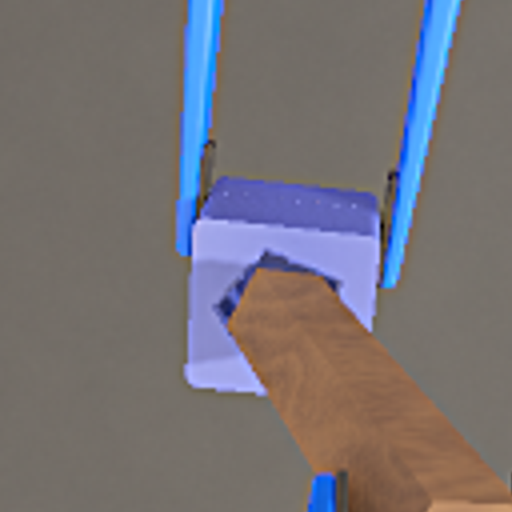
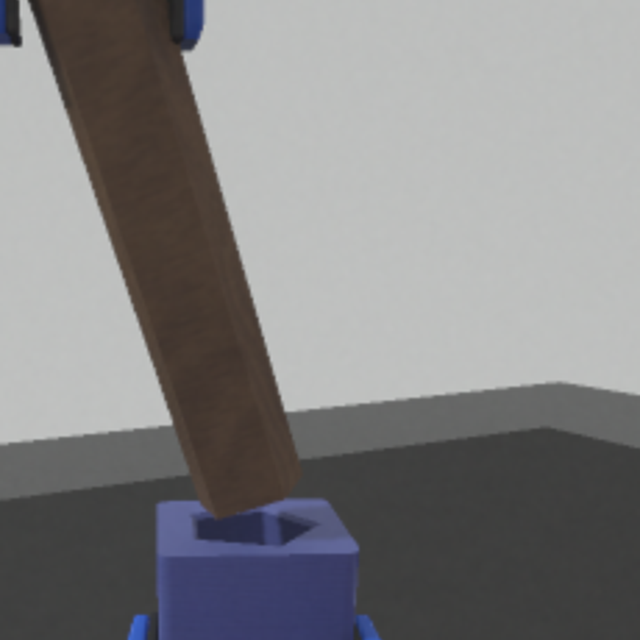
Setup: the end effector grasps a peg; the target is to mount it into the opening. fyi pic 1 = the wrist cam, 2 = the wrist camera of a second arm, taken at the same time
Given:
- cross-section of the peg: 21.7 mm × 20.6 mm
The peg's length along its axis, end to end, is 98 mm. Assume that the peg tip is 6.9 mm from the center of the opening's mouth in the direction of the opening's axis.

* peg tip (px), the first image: (280, 315)
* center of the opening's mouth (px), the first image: (281, 313)
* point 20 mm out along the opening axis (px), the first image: (274, 347)
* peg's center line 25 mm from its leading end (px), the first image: (314, 361)
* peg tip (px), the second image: (251, 495)
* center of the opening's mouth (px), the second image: (250, 524)
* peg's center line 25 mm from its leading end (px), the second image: (212, 372)
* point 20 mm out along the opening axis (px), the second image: (252, 427)
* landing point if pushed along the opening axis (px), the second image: (250, 527)
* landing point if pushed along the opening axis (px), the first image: (282, 304)
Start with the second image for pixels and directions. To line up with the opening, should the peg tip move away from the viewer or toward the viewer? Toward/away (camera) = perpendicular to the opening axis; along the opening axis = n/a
away
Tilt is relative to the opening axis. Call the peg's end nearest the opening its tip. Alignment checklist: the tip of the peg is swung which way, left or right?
right
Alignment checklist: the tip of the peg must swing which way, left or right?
left
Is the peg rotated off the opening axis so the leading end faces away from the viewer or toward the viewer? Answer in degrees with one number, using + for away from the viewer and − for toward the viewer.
2
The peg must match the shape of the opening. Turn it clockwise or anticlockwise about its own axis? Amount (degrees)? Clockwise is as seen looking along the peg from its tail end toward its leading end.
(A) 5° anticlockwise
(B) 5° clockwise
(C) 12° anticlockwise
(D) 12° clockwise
D
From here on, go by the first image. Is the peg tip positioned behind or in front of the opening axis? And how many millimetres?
2.0 mm in front
